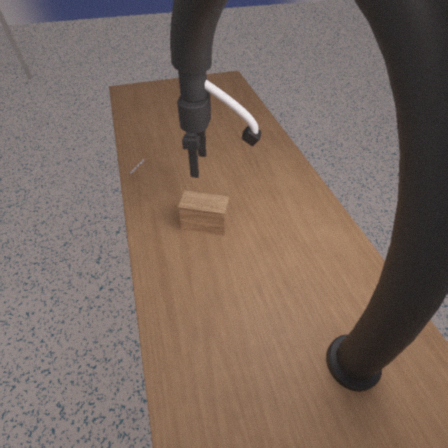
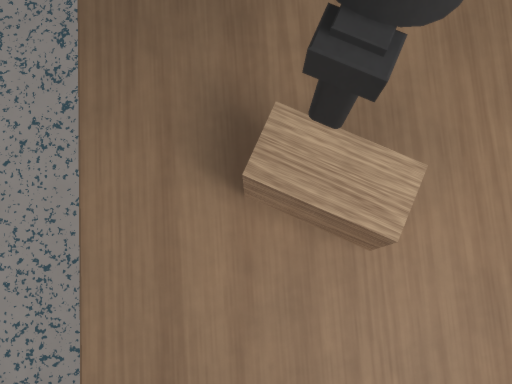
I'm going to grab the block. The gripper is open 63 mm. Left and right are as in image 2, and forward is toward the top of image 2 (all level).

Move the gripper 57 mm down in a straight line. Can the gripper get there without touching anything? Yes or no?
Yes
